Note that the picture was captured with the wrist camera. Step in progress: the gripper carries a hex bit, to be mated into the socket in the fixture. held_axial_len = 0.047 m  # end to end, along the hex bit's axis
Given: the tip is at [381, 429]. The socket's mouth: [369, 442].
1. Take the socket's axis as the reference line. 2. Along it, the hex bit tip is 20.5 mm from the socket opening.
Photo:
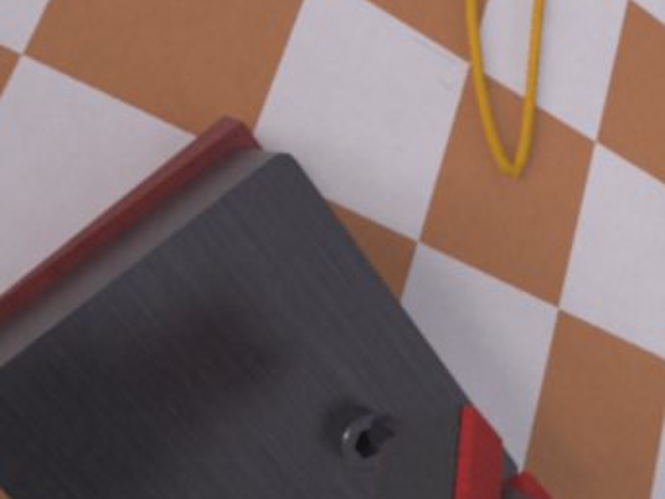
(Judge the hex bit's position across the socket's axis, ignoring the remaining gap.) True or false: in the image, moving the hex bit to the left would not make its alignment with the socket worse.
False

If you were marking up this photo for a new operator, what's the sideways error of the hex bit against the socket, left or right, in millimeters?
Left, 6.3 mm

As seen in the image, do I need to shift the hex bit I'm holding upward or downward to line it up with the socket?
downward

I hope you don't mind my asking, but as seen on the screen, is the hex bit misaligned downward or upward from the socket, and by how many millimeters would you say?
Upward, 8.6 mm

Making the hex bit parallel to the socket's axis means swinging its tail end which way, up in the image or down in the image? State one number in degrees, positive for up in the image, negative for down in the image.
1

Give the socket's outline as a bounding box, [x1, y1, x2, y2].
[354, 427, 383, 458]

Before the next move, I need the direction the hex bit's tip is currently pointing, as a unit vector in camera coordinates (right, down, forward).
[-0.55, 0.01, 0.83]

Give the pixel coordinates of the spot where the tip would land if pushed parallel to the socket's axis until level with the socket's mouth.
[336, 399]

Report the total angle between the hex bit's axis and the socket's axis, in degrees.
2 deg
